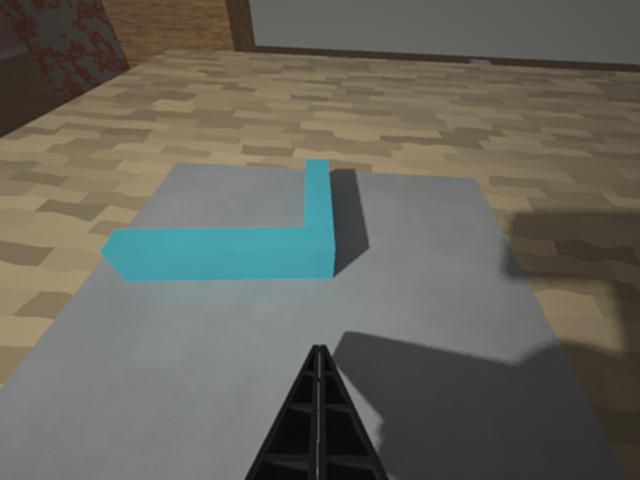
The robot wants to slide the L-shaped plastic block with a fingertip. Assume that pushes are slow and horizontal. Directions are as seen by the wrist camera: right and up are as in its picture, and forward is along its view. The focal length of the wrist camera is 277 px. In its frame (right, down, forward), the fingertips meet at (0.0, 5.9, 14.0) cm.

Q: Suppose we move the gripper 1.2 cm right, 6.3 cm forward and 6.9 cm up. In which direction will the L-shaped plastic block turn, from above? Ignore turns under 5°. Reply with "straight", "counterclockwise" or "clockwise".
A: counterclockwise

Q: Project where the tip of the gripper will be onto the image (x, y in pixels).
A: (335, 225)

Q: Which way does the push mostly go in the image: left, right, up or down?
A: up
